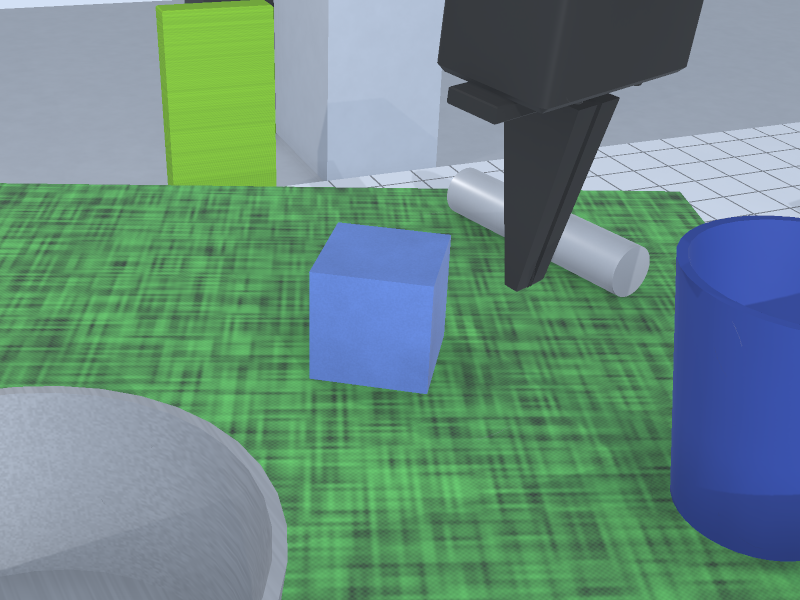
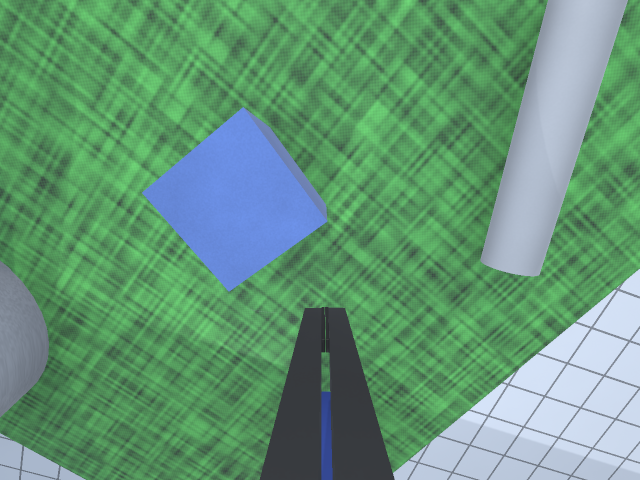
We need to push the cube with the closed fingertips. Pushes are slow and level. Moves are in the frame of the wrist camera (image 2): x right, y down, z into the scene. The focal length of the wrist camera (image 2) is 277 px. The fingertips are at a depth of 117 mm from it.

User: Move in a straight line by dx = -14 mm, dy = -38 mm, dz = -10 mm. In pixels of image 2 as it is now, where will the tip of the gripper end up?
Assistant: (288, 221)

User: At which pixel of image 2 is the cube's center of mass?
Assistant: (251, 199)

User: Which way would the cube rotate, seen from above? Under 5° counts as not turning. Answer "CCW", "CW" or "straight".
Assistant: CCW
